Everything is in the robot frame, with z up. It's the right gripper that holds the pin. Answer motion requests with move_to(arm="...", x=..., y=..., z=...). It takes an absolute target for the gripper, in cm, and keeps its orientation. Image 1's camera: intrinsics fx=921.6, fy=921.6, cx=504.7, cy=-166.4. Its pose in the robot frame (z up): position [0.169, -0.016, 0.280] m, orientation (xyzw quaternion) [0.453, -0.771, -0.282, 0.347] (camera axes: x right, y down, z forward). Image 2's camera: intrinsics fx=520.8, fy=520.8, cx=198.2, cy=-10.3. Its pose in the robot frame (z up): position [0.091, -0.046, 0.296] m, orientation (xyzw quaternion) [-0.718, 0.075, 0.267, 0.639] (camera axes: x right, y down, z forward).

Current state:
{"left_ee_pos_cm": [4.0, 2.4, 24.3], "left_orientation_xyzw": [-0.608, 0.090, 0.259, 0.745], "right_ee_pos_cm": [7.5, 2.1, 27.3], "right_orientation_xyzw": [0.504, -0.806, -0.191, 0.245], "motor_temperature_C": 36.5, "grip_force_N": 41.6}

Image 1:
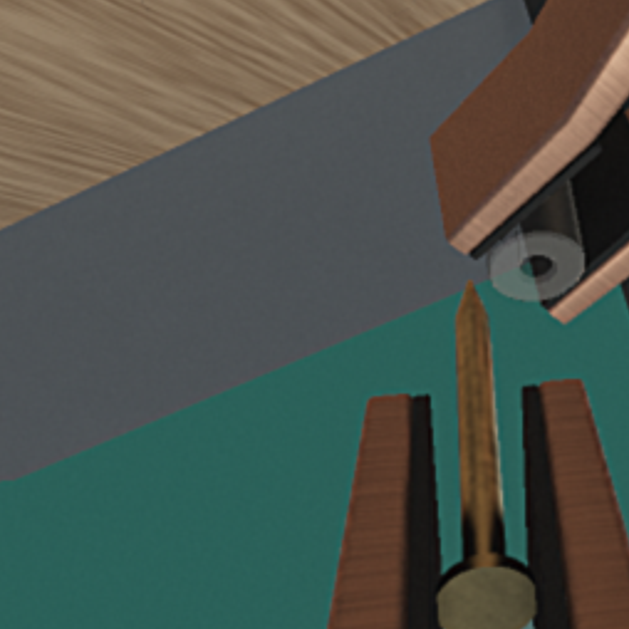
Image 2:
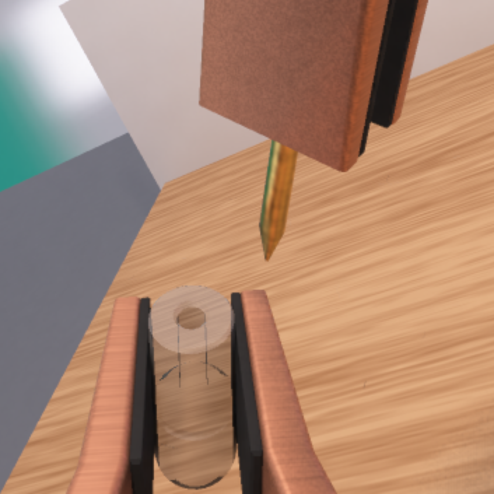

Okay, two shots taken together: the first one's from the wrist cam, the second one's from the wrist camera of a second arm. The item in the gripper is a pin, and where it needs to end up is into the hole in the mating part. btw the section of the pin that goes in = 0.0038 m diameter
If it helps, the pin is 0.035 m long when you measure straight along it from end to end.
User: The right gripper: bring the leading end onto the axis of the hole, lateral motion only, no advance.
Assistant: move_to(arm="right", x=6.6, y=1.6, z=27.8)
